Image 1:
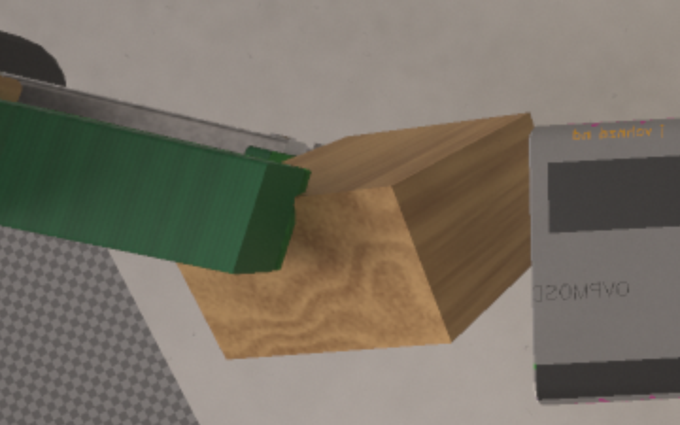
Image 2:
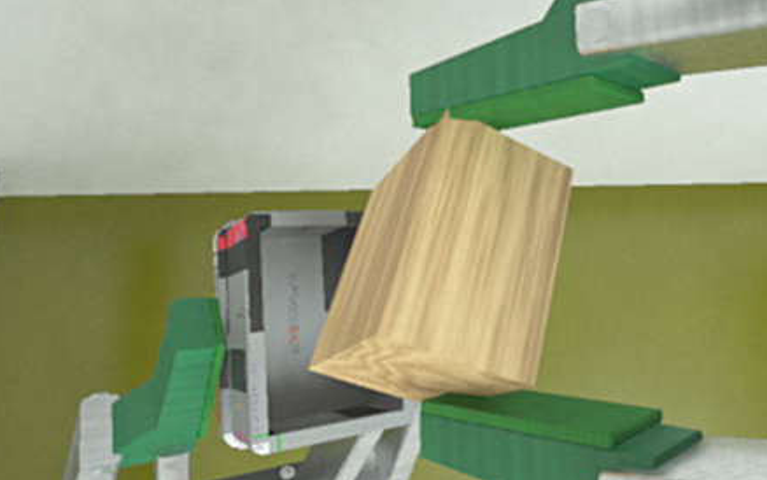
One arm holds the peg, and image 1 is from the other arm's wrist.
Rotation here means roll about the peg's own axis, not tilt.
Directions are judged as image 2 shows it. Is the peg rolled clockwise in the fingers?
Yes
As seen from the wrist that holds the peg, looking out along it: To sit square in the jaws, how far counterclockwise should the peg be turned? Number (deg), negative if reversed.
24
